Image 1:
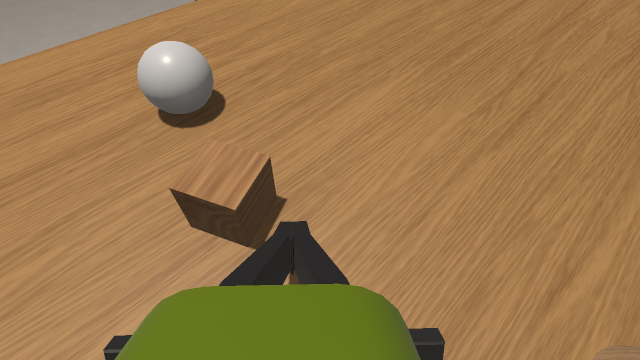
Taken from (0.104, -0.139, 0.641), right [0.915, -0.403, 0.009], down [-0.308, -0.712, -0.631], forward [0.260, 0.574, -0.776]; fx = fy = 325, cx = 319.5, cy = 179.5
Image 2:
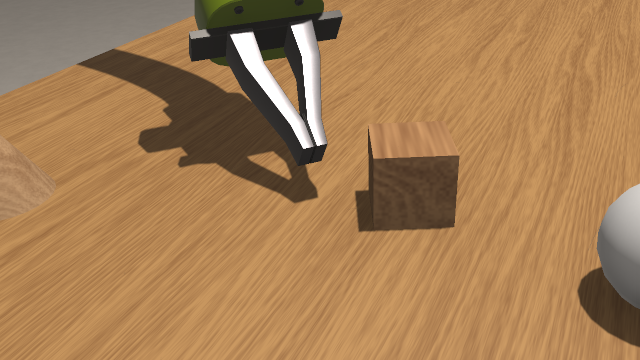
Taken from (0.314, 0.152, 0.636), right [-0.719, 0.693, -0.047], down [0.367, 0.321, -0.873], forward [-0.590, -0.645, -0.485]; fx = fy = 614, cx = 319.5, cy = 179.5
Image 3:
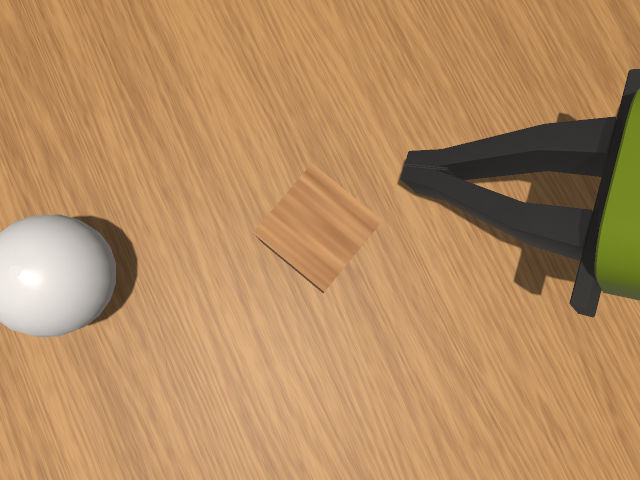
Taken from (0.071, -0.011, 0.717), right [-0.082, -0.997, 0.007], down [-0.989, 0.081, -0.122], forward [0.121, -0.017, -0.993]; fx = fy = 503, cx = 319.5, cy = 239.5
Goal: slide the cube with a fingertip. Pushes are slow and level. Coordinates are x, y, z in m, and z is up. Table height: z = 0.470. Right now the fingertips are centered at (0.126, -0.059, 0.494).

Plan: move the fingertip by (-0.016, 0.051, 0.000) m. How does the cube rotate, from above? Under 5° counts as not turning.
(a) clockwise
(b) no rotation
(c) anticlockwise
c

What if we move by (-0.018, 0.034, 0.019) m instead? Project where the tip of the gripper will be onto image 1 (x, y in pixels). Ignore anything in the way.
(235, 177)

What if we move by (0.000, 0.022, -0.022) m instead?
(283, 226)

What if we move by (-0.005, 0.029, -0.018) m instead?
(271, 216)

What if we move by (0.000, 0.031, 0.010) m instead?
(272, 182)

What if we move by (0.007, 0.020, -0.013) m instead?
(294, 216)

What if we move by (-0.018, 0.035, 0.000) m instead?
(240, 197)
